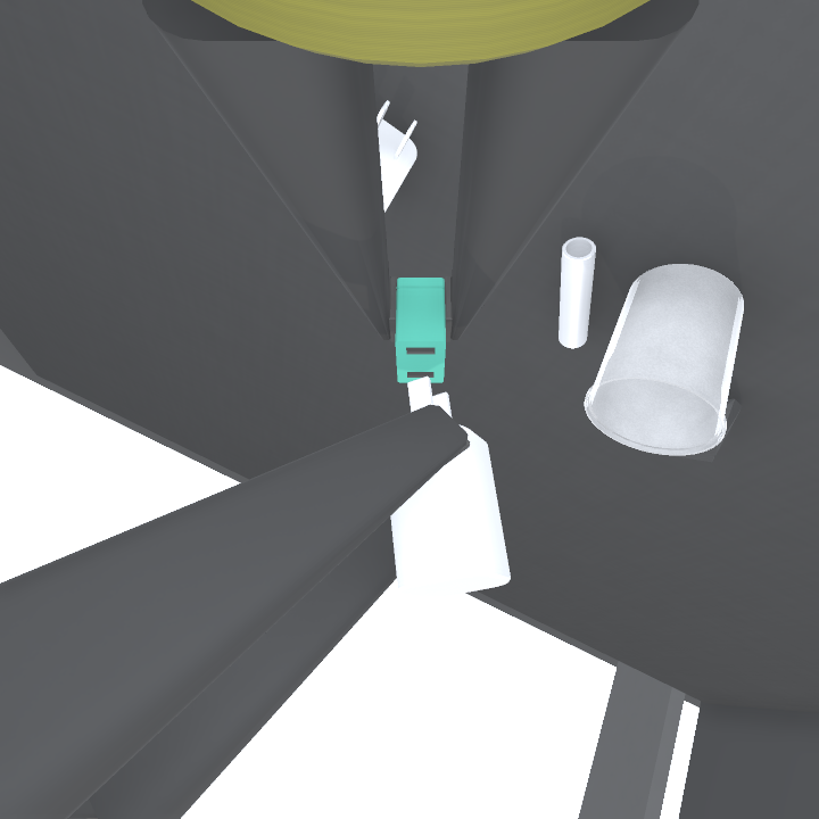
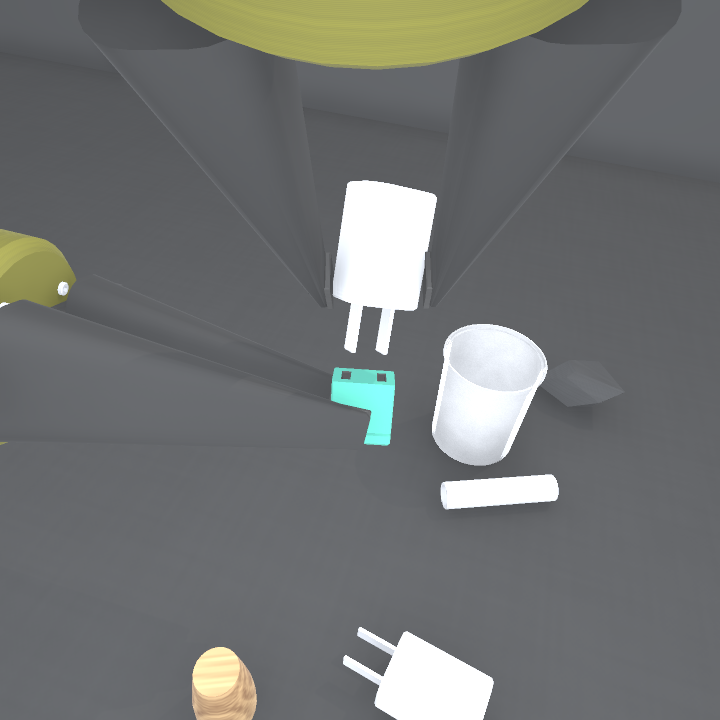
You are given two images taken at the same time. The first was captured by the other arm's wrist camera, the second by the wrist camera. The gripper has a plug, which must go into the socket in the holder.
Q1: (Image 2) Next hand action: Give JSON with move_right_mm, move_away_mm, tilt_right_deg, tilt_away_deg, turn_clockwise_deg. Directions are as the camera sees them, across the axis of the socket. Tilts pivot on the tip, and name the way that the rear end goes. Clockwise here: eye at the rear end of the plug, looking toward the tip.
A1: {"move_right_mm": 0.0, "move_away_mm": -2.2, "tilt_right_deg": -5, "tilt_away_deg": -7, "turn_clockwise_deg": 27}

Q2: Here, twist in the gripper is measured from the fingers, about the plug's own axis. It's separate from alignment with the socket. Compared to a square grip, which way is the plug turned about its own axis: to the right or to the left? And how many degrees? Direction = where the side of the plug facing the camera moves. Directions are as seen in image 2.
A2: 28° right

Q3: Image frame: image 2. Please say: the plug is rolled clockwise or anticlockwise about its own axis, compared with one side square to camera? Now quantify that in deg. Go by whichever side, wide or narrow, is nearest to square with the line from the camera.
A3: 28° anticlockwise

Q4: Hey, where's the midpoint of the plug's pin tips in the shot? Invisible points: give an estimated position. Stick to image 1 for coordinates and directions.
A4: (428, 387)

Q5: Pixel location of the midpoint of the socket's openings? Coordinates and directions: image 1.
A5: (420, 363)

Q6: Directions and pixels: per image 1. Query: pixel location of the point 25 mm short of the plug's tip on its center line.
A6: (439, 469)

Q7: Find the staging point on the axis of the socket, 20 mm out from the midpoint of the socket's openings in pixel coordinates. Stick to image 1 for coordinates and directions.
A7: (420, 422)

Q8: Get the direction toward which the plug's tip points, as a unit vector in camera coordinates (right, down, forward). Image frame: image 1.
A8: [-0.12, -0.91, 0.39]

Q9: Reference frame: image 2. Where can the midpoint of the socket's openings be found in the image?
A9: (363, 376)

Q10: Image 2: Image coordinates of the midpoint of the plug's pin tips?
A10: (365, 352)

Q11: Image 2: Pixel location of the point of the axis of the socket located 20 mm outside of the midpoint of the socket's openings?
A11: (367, 322)

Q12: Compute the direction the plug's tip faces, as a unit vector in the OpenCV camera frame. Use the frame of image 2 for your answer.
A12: [-0.16, 0.96, 0.22]

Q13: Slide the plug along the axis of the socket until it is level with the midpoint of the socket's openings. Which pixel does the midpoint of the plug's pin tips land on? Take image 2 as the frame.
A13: (364, 374)

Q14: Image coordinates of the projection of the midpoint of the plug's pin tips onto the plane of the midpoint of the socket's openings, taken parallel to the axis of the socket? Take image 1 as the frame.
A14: (428, 363)

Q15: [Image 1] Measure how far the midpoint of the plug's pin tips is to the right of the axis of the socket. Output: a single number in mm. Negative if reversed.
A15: 2

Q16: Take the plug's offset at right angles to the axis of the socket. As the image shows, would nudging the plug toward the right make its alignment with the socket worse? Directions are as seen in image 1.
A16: Yes
